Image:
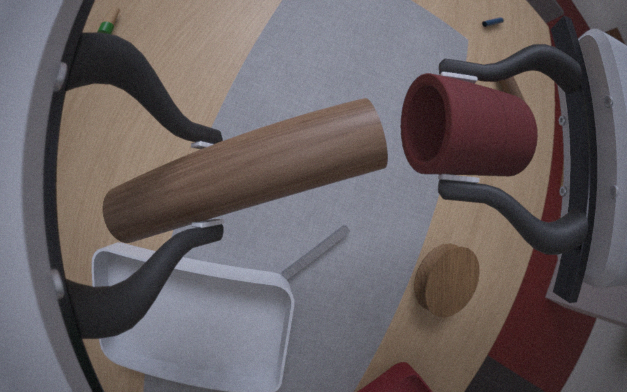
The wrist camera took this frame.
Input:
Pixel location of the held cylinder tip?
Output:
x=374, y=133
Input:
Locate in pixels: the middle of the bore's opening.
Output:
x=421, y=123
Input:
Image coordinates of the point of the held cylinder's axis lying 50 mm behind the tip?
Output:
x=237, y=173
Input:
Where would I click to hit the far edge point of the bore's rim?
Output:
x=404, y=122
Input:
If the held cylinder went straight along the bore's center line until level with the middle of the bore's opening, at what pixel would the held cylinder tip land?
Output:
x=411, y=135
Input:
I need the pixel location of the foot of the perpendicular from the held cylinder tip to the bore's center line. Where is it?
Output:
x=382, y=119
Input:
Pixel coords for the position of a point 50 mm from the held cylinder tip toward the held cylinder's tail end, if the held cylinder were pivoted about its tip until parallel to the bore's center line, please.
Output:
x=226, y=133
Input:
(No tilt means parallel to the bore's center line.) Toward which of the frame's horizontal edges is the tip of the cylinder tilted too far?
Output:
Toward the top edge
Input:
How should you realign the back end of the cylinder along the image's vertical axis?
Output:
Tilt it up
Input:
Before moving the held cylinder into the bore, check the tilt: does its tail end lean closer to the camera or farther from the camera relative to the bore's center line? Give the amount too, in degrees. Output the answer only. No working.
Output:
farther, 5°
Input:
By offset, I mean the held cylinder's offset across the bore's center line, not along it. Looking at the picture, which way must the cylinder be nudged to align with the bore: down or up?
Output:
Up
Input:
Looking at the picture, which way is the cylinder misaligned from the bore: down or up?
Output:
Down
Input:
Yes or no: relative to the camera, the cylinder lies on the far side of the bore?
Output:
Yes
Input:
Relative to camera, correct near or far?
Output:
Near
